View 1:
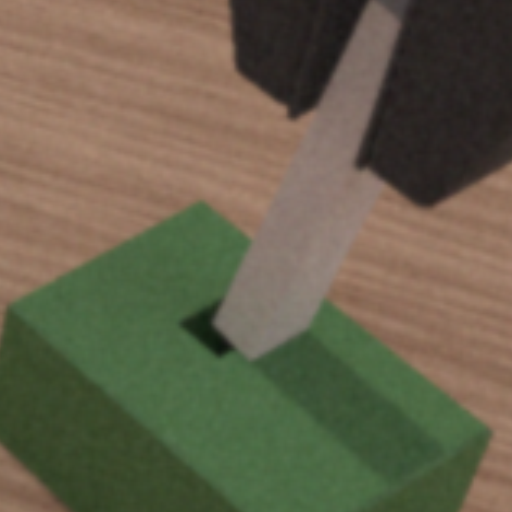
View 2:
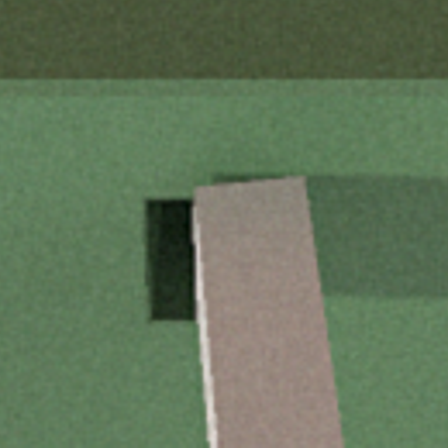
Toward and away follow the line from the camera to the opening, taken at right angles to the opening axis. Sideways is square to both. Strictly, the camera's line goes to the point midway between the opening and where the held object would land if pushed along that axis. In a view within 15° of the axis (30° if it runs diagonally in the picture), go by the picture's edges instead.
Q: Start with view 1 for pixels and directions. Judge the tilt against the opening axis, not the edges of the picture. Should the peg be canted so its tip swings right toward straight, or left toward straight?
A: Right
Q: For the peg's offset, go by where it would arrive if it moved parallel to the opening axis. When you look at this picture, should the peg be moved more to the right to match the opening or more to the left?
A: left
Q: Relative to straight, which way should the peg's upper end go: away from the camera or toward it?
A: Its upper end should go away from the camera.
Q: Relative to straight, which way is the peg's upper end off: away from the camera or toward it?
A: Its upper end is off toward the camera.
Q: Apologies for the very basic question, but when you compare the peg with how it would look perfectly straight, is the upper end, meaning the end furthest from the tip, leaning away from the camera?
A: No
